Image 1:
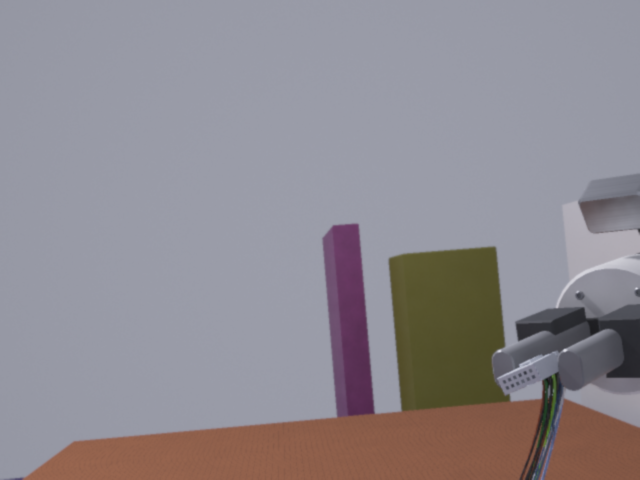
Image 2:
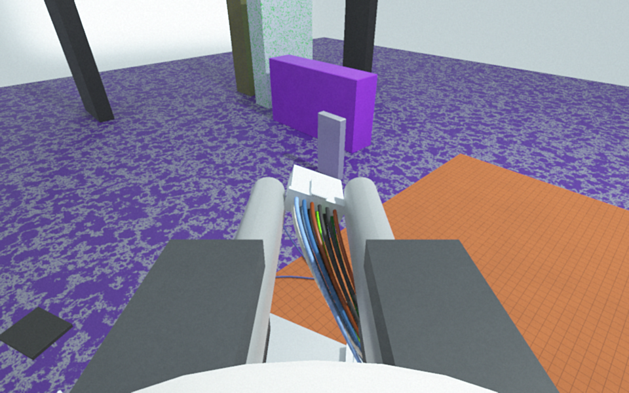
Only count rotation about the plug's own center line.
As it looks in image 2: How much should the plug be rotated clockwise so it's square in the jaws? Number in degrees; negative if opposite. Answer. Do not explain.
-20
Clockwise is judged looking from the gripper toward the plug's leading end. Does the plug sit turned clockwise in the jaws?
Yes
